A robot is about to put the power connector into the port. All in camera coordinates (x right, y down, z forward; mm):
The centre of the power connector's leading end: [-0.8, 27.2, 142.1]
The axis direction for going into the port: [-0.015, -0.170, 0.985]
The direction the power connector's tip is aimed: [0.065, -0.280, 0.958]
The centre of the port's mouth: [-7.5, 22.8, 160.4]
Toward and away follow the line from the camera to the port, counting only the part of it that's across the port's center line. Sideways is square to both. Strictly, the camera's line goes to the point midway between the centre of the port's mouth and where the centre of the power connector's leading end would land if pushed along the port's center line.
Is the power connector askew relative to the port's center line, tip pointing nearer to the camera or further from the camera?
nearer
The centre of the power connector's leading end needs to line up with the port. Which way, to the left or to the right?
left
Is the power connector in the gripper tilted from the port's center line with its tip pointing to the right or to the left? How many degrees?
4 degrees right
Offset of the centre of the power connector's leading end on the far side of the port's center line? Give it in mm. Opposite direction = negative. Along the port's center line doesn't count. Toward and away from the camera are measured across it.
1
